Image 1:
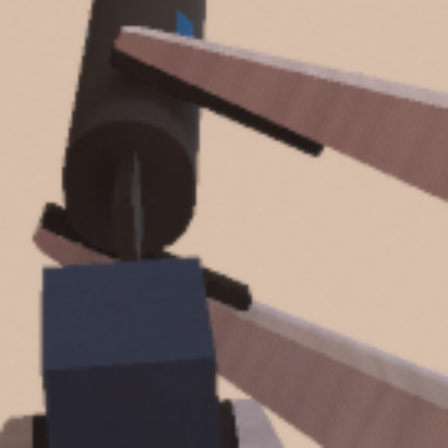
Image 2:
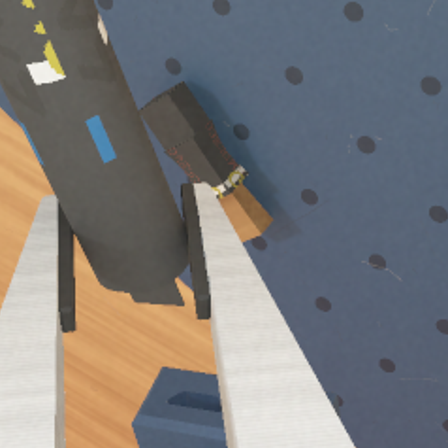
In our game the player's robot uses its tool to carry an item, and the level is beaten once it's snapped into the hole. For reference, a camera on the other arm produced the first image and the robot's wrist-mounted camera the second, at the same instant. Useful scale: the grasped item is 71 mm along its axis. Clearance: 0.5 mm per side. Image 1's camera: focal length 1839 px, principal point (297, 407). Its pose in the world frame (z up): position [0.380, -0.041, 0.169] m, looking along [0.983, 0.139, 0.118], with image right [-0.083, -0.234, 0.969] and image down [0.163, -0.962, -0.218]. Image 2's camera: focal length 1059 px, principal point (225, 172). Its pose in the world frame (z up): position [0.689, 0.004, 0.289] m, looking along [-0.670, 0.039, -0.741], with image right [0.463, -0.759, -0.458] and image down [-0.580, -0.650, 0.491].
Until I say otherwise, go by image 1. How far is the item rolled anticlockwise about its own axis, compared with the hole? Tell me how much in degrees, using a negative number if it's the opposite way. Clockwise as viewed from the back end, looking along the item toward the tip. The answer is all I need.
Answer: 0
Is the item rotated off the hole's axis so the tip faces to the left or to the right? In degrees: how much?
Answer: 6° left
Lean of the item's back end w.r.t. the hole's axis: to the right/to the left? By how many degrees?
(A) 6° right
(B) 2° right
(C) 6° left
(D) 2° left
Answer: A
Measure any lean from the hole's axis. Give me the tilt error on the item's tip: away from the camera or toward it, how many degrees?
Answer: Away from the camera, 4°
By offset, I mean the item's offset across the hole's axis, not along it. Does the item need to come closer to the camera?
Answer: No.
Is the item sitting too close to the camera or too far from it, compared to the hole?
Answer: Too close
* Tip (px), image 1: (124, 232)
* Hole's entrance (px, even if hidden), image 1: (136, 355)
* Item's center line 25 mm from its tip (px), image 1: (137, 121)
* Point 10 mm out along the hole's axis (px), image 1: (131, 304)
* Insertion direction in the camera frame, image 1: [0.12, 0.51, -0.85]
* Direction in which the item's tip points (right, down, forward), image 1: [0.02, 0.57, -0.82]
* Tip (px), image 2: (161, 299)
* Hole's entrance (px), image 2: (196, 400)
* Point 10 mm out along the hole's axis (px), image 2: (185, 359)
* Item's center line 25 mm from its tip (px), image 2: (108, 182)
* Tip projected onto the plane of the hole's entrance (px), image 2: (189, 398)
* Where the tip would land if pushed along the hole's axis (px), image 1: (133, 341)
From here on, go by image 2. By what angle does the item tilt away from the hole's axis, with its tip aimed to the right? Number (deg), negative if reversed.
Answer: 7
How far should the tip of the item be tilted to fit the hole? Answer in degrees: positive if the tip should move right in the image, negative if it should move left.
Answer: -7°
